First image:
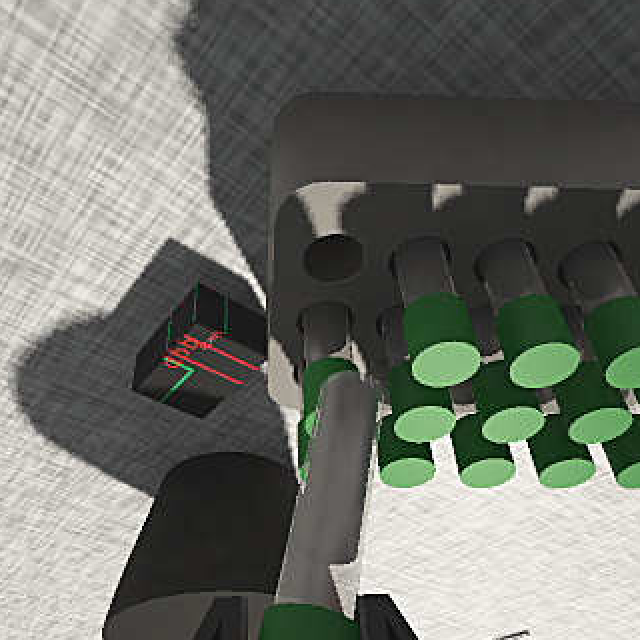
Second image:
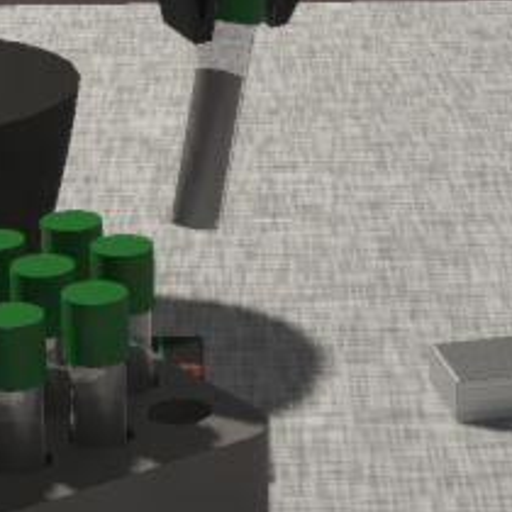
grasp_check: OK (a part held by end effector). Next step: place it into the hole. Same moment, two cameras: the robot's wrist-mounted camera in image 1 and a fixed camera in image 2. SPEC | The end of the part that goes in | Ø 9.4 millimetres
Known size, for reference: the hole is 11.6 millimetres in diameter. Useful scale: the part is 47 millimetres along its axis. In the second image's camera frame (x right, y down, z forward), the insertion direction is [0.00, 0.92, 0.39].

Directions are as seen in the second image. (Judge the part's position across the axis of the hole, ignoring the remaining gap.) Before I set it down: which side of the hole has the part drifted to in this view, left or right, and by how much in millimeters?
Right, 3.5 millimeters
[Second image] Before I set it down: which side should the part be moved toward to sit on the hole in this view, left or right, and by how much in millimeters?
Left, 3.5 millimeters
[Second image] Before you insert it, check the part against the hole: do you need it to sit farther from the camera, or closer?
Farther
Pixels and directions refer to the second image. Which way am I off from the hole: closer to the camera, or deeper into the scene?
Closer to the camera.
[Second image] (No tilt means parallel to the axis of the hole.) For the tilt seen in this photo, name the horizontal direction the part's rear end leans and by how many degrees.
Right, 11°
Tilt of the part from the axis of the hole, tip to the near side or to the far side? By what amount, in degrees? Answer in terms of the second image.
7 degrees to the near side
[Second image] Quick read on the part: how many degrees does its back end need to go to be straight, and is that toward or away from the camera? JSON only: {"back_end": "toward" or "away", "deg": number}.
{"back_end": "toward", "deg": 7}
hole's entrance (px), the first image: (334, 260)
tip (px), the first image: (352, 389)
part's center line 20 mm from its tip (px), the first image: (332, 506)
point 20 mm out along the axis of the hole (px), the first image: (343, 335)
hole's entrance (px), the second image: (178, 410)
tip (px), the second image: (194, 224)
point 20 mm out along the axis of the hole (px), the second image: (176, 305)
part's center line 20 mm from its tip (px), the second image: (213, 109)
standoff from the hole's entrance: 36.3 mm
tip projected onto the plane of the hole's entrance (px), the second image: (198, 419)
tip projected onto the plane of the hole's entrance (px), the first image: (334, 237)
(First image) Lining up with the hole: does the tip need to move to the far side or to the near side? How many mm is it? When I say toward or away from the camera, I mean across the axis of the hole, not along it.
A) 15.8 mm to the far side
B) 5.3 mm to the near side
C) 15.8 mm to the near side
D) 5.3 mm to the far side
D
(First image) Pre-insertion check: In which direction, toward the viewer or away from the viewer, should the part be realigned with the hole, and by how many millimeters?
Away from the viewer, 5.3 mm
